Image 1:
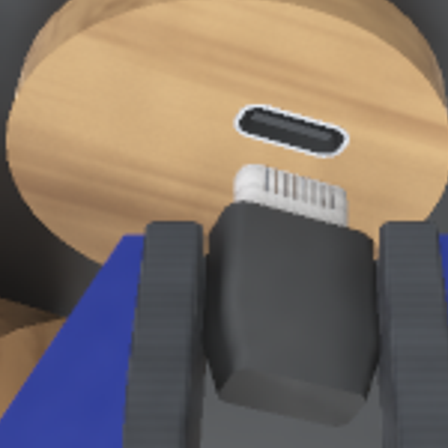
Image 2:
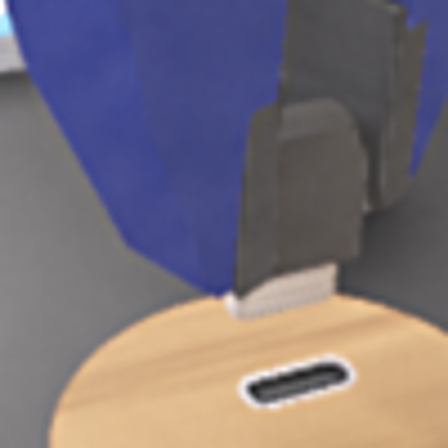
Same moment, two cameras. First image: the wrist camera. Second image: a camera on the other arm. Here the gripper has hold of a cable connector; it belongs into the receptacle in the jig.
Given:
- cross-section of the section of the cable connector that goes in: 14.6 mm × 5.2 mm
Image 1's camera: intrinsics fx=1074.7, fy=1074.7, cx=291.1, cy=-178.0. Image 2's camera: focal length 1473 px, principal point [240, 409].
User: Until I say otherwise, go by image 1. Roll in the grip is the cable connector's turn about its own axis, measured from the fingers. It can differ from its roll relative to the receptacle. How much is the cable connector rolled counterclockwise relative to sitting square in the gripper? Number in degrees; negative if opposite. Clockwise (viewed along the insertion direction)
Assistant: -23
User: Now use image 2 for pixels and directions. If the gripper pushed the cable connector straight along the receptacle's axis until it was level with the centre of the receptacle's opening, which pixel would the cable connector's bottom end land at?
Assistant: [276, 370]
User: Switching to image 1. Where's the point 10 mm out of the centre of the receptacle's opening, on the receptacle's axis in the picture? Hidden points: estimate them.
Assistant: [292, 192]
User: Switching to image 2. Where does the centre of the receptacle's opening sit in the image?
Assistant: [297, 382]
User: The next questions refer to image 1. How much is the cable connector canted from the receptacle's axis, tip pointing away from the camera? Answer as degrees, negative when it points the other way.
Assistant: 0
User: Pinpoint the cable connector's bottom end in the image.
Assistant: [291, 186]
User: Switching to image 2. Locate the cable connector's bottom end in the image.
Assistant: [280, 300]
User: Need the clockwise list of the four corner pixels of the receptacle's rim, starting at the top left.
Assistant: [239, 383], [337, 357], [356, 380], [256, 408]
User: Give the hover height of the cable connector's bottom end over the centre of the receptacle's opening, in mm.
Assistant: 12.0 mm
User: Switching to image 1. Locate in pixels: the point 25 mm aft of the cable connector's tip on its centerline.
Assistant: [292, 381]
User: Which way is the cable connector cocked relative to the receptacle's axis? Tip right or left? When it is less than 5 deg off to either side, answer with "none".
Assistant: none
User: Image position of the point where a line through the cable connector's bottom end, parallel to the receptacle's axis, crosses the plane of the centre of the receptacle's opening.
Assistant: [290, 112]
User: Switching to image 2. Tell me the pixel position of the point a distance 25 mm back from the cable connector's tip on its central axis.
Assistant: [288, 135]
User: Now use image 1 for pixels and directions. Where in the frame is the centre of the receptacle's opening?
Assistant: [291, 131]
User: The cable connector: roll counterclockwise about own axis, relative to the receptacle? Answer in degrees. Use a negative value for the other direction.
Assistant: 0
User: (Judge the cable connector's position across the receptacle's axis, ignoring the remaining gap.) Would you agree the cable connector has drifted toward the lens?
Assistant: Yes
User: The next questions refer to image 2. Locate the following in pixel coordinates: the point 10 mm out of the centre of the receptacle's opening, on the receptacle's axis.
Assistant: [301, 324]
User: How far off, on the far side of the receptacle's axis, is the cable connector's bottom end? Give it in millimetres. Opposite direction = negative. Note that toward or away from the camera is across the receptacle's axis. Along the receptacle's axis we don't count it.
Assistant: 2.2
